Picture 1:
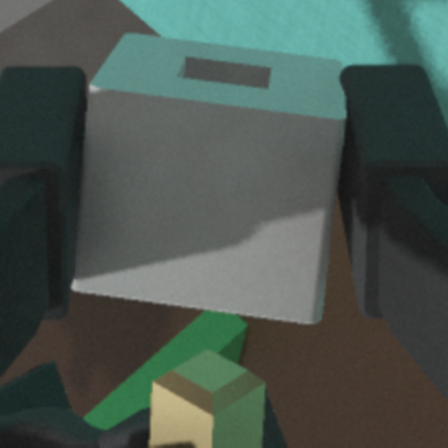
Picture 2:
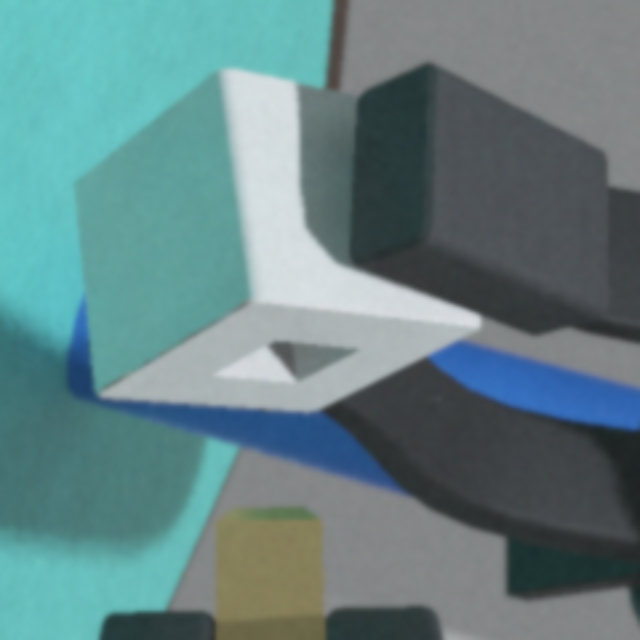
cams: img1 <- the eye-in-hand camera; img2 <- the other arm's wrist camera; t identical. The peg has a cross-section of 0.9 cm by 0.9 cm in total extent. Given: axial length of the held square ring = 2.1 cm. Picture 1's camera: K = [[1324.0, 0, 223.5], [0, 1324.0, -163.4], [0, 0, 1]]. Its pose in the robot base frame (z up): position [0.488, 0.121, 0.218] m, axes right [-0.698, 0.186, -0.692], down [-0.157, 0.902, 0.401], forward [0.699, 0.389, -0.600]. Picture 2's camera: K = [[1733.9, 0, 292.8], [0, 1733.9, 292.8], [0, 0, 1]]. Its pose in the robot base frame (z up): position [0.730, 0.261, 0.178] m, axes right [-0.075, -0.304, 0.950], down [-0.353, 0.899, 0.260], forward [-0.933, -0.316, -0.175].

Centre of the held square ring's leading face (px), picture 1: (204, 259)
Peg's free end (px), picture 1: (209, 370)
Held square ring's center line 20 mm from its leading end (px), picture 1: (224, 80)
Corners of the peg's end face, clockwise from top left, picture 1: (171, 370), (207, 349), (247, 370), (212, 392)
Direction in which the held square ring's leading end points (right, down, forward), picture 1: [-0.11, 0.99, 0.07]
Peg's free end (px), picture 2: (268, 515)
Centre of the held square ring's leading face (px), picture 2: (286, 362)
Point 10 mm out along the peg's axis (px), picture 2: (266, 405)
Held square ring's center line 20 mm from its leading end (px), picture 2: (257, 160)
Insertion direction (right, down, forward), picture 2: [0.02, 0.93, -0.36]
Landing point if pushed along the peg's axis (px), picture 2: (290, 515)
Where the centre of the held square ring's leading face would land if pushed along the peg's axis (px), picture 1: (198, 376)

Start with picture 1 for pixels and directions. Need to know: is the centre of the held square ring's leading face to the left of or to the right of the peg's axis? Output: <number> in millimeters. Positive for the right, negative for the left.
-1.3

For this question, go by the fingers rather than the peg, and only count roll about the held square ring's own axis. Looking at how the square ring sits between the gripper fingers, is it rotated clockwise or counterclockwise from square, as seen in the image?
Clockwise

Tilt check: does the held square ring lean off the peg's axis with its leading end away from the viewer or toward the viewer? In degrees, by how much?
Toward, 6°

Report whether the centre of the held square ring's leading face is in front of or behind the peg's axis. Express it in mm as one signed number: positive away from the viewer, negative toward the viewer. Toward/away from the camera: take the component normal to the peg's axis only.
-1.4

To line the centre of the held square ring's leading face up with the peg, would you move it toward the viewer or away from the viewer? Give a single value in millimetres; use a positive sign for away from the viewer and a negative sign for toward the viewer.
+1.4

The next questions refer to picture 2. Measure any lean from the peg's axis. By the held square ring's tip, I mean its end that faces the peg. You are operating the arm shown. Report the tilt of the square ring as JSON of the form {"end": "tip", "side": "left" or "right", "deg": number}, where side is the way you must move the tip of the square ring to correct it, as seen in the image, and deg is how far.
{"end": "tip", "side": "left", "deg": 7}
